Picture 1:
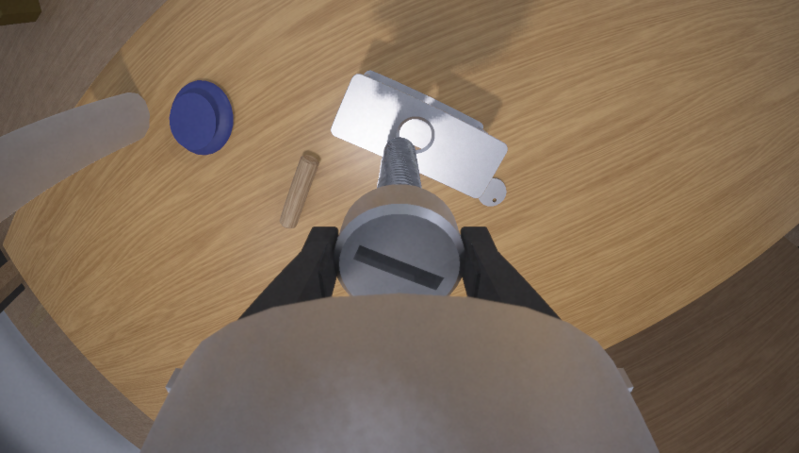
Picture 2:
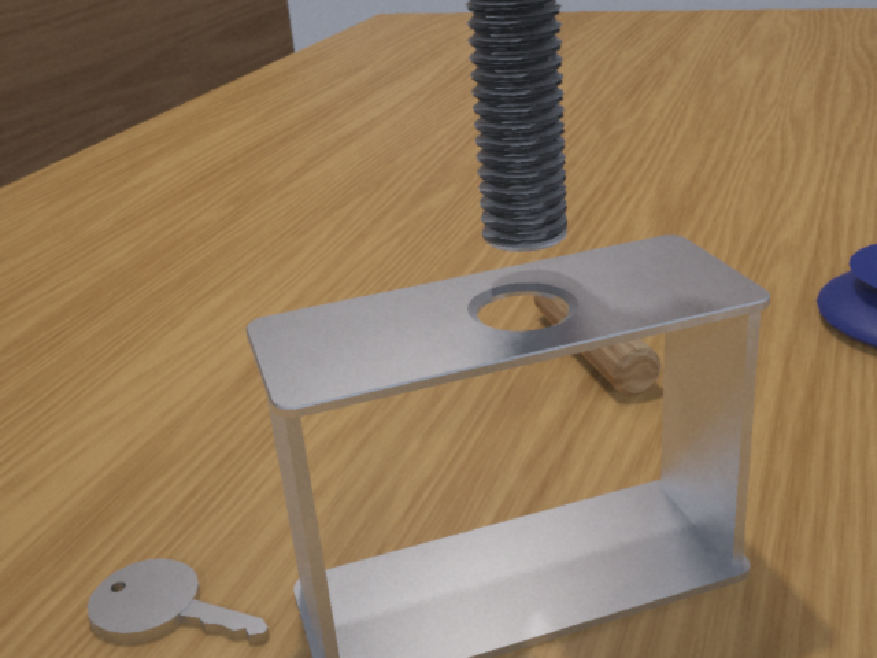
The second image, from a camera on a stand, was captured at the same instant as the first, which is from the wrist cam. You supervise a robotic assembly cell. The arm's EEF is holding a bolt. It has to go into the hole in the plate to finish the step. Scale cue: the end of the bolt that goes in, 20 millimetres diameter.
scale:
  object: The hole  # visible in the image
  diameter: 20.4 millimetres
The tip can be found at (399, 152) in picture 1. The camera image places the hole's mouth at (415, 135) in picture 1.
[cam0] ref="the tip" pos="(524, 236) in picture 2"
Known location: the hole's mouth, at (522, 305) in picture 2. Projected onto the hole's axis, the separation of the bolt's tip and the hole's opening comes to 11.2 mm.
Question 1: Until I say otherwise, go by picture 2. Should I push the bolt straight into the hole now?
No. Shift the bolt 1.2 mm left and 12.9 mm toward the camera. Then guide it straight in.
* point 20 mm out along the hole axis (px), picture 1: (417, 142)
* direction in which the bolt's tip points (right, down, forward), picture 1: [0.00, -0.46, 0.89]
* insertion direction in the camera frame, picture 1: [0.01, -0.46, 0.89]
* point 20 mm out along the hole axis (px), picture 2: (518, 220)
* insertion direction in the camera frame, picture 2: [0.07, 0.89, 0.45]
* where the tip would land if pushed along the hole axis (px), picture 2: (526, 281)
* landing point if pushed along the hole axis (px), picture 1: (399, 147)

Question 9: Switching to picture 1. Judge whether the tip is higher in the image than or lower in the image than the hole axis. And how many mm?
lower, 8.1 mm

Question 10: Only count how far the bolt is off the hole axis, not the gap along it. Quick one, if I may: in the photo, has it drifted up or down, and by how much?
Down, 8.1 mm

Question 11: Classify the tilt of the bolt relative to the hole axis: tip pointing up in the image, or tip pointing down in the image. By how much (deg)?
0°
